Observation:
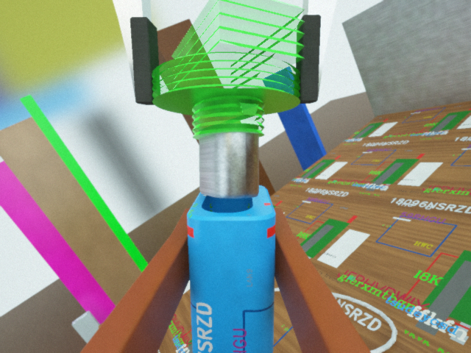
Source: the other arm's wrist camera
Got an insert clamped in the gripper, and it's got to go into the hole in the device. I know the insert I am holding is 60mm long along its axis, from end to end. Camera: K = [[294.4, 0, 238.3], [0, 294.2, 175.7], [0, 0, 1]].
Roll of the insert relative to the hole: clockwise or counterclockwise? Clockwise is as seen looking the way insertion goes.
Counterclockwise
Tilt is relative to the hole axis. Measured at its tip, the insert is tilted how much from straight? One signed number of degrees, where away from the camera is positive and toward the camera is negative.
-8°
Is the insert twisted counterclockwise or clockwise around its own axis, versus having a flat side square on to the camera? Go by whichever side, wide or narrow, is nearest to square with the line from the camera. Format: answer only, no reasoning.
Counterclockwise
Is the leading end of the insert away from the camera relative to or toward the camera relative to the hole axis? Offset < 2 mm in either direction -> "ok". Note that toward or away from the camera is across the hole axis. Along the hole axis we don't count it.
ok
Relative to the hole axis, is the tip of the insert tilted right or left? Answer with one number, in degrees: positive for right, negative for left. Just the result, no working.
0
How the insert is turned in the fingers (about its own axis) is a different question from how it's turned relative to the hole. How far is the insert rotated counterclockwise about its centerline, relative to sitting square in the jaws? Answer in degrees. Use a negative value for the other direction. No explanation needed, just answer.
26
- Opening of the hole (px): (228, 200)
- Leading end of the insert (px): (227, 194)
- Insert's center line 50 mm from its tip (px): (226, 58)
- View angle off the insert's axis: 84°
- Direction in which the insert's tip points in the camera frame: [0.01, 1.00, 0.04]
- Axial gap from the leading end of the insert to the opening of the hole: 2.1 mm
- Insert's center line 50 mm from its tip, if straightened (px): (225, 52)
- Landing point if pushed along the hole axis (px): (227, 199)
